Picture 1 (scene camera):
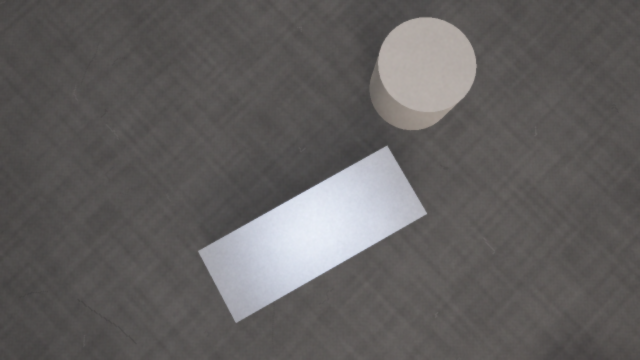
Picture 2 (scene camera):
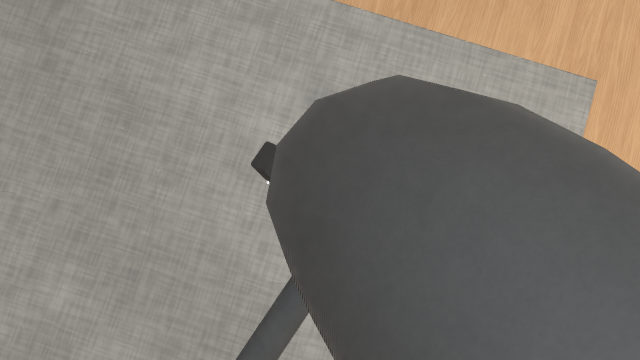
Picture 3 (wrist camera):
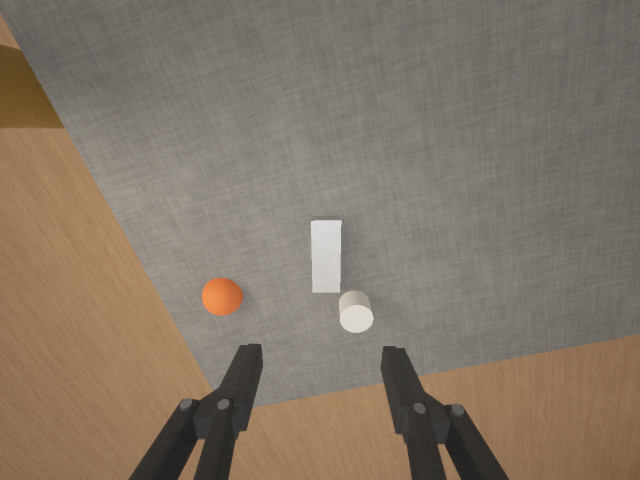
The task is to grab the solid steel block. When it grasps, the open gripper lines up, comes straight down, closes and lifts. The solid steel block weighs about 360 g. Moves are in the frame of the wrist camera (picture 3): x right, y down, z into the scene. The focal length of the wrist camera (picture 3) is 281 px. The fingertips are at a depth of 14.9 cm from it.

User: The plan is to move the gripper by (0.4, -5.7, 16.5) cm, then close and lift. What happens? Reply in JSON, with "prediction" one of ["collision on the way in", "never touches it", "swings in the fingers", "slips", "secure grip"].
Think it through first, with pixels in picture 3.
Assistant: Open fingertips: (296, 243) and (352, 244)
Their height above the table: 0.7 cm
Way in: clear.
The fingers overlap it by 1.0 cm from their tips.
Width at the pads: 3.1 cm
Once gripped, the pads press on it head-on.
Weight: about 360 g
Center of mass: (326, 255), 1.3 cm horizontally from the middle of where it's gripped
The pads can hold that.
Answer: {"prediction": "secure grip"}

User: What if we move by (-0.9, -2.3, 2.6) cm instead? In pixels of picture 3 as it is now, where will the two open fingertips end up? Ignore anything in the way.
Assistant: (256, 300) and (357, 302)

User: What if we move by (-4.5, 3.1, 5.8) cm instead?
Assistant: (217, 364) and (302, 366)

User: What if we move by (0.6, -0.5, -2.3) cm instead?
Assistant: (265, 364) and (405, 366)

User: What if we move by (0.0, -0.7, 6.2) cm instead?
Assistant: (279, 311) and (363, 312)
